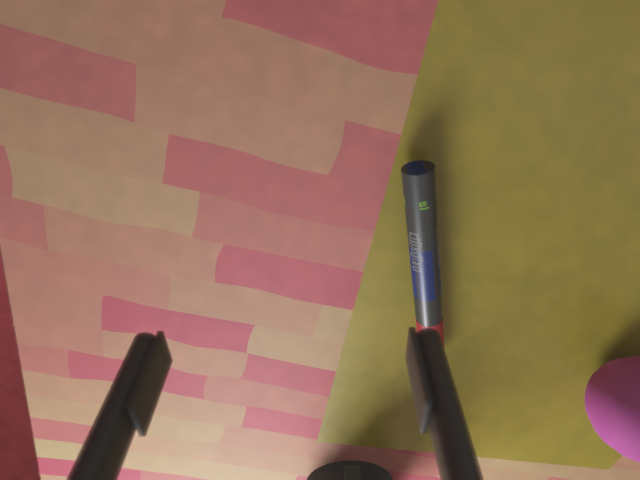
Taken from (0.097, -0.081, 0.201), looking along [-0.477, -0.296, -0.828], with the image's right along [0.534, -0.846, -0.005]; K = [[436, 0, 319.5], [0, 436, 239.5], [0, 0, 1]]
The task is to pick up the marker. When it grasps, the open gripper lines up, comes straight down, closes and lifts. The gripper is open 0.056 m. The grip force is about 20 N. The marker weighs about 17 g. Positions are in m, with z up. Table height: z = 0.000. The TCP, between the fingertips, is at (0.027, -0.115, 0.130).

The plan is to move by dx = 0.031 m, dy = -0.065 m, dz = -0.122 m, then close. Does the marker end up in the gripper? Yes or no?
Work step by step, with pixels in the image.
Open fingertips: (396, 164) and (514, 162)
Their height above the table: 0.008 m
Way in: clear.
The fingers overlap it by 0.008 m from their tips.
Width at the pads: 0.015 m
Once gripped, the pads press on it about 5° from head-on.
Weight: about 17 g
Center of mass: (426, 279), 0.069 m horizontally from the middle of where it's gripped
The pads can hold that.
Answer: Yes
